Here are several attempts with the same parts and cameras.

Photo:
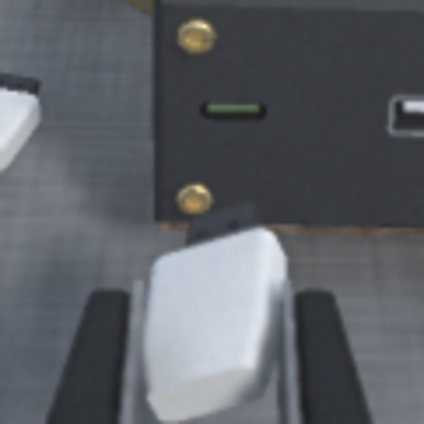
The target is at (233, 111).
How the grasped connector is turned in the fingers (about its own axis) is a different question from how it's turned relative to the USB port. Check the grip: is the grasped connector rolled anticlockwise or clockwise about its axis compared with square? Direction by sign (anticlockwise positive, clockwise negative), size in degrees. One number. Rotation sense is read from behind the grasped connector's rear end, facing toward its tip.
24
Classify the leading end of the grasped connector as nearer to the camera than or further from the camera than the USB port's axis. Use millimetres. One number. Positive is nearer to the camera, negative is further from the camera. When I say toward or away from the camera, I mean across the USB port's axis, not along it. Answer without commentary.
4
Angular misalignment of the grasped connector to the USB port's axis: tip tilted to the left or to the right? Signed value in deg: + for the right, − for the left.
2
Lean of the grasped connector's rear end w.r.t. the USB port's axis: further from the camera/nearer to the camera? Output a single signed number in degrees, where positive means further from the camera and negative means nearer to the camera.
2
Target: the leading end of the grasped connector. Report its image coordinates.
(224, 217)
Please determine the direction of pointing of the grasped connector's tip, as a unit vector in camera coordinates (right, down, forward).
[0.01, -0.50, 0.87]

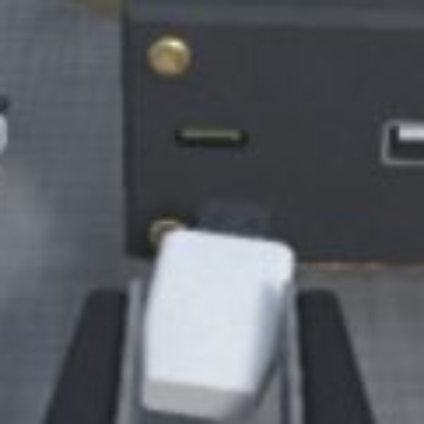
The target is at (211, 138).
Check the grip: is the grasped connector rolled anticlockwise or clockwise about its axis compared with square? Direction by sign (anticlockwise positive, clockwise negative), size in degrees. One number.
-2
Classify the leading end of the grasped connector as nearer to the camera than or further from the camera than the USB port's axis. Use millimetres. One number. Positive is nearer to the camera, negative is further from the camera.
-1
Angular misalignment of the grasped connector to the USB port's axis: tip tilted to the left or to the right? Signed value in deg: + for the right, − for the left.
6
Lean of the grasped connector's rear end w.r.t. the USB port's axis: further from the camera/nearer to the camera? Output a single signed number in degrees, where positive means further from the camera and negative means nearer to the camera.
8
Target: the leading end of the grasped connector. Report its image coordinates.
(237, 208)
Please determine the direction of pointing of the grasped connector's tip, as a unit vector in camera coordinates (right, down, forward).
[0.10, -0.57, 0.82]

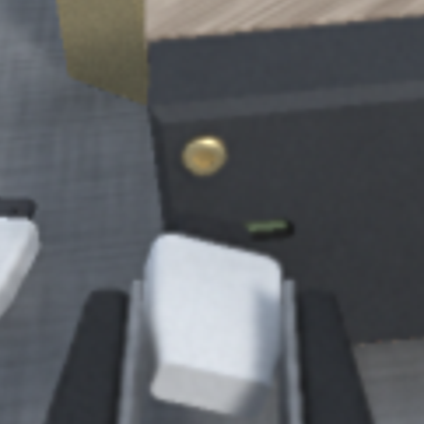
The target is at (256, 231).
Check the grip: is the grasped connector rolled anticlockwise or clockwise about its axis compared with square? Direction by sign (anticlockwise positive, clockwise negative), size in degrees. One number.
-16
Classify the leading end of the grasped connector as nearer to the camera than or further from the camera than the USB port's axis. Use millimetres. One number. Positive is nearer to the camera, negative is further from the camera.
1
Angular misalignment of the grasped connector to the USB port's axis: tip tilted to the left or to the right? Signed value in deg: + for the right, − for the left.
2
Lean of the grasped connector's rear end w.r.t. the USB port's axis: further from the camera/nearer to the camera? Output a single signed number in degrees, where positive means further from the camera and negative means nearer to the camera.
-1
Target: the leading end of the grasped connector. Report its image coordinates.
(213, 226)
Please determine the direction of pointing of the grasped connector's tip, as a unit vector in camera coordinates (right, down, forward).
[-0.06, -0.44, 0.90]

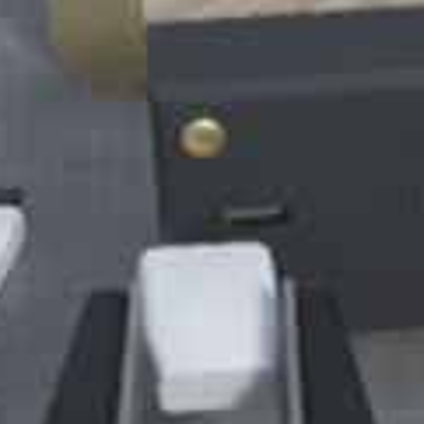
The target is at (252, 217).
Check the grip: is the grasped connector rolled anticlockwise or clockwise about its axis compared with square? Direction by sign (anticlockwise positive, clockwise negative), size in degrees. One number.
0
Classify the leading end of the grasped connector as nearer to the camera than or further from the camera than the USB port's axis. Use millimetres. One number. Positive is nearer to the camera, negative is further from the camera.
-1
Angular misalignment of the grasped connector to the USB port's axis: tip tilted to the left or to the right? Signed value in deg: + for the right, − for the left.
-3
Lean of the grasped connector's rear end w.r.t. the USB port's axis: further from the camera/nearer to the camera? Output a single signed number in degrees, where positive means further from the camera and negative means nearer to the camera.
0
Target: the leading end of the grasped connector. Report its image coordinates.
(199, 227)
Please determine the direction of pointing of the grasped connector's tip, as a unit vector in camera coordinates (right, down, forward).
[-0.14, -0.43, 0.89]

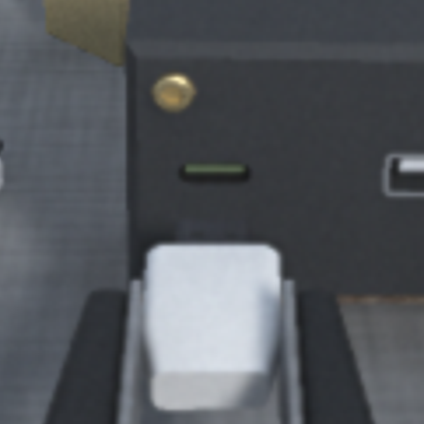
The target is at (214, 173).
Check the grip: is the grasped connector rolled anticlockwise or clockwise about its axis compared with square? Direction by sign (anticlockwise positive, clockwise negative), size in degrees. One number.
0
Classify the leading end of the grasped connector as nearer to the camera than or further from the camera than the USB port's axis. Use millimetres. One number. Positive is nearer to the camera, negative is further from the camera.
0
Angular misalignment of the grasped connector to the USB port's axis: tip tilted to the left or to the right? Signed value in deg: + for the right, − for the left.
0
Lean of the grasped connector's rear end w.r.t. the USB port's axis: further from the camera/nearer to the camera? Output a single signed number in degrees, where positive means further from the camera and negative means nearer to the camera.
0
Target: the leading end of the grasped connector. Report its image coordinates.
(213, 226)
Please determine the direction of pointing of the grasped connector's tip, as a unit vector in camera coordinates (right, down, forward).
[-0.06, -0.44, 0.90]

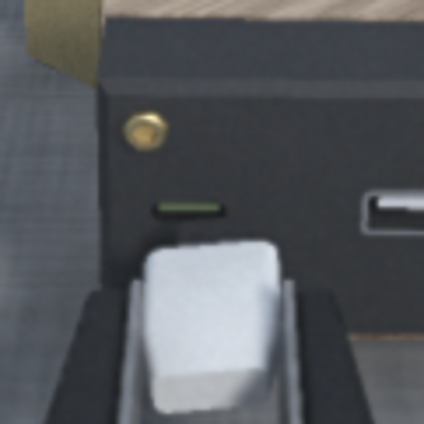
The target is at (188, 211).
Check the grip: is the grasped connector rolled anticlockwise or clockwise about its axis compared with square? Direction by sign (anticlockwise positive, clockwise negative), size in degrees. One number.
6
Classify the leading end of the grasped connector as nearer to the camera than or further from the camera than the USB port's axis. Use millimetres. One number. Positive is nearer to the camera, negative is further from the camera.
2
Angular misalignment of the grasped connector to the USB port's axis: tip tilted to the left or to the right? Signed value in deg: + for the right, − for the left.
0
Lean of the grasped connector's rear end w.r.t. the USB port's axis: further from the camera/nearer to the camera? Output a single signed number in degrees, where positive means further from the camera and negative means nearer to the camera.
0
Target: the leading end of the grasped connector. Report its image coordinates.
(213, 226)
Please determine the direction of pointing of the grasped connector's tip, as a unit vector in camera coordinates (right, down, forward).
[-0.06, -0.44, 0.90]

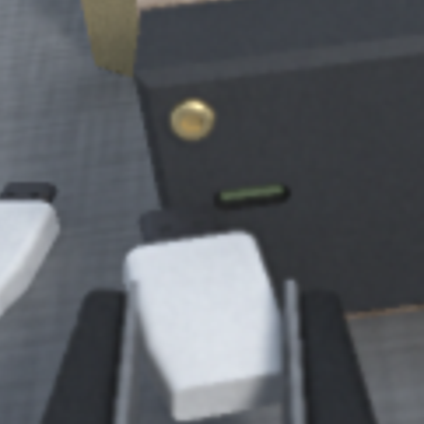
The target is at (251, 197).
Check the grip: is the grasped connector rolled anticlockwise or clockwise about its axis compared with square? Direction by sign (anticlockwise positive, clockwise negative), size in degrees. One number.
-1
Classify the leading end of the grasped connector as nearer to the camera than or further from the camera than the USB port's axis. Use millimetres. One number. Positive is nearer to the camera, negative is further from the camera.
-2
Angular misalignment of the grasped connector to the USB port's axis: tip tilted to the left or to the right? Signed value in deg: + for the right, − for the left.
-13
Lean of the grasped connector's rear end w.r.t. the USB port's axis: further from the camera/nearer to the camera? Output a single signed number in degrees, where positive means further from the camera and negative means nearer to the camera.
7
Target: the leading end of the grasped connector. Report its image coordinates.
(176, 214)
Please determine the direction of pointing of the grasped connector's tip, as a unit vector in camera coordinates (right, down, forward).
[-0.27, -0.53, 0.80]

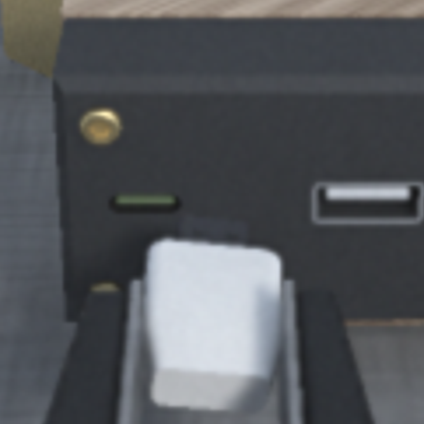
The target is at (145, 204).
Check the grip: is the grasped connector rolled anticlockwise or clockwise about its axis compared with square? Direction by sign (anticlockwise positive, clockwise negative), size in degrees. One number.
-7
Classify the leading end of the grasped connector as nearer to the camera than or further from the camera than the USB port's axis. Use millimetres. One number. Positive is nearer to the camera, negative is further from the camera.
6
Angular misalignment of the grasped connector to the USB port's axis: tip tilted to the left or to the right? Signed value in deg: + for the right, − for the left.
0
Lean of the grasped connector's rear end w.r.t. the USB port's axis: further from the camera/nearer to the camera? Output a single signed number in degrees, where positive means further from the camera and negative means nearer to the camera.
0
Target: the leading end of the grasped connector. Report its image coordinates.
(213, 226)
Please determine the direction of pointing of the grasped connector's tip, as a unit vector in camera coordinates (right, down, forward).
[-0.05, -0.44, 0.90]
